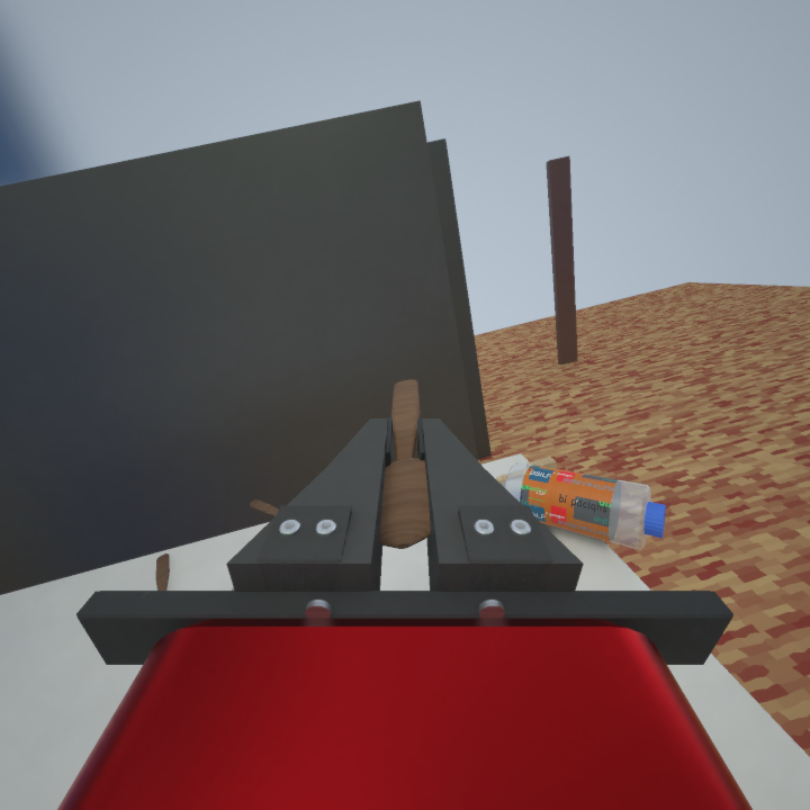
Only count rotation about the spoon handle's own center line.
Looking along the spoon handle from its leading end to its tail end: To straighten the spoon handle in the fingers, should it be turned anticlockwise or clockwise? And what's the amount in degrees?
12 deg anticlockwise

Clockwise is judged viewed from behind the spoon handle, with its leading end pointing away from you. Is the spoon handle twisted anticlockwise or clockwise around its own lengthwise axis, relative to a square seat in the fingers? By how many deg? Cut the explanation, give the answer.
12 deg anticlockwise

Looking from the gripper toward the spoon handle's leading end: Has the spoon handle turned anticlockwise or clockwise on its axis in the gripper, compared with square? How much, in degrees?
12 deg anticlockwise

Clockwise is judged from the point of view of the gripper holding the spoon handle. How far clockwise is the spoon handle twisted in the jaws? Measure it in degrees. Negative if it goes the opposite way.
-12
